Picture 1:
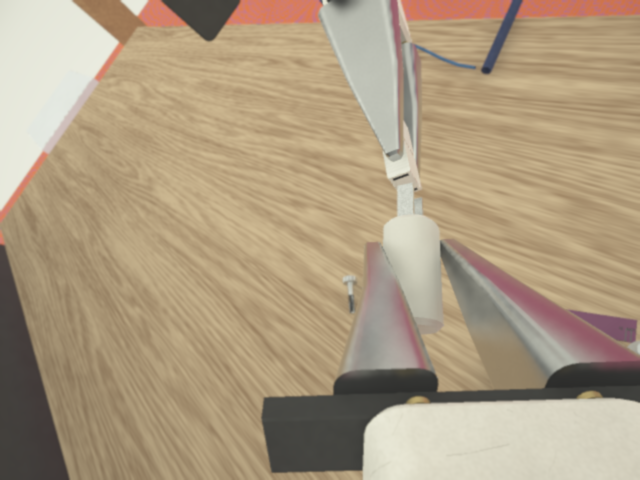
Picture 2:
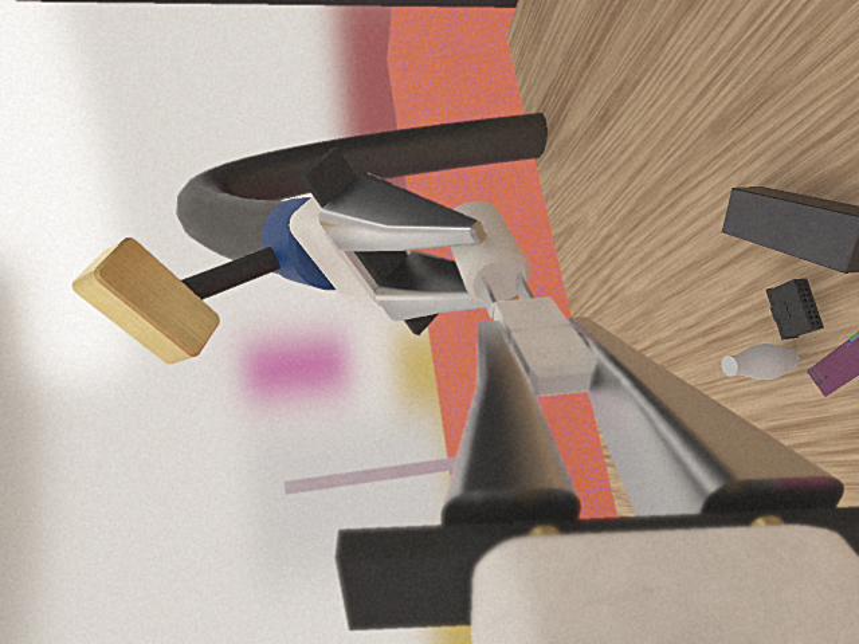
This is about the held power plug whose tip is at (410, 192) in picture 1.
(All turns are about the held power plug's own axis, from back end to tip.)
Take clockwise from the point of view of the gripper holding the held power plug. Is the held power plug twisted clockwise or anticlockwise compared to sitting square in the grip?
anticlockwise

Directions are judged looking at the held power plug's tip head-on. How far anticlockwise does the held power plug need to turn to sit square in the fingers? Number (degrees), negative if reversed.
29

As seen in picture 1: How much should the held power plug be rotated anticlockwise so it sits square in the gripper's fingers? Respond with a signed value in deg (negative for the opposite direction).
-29
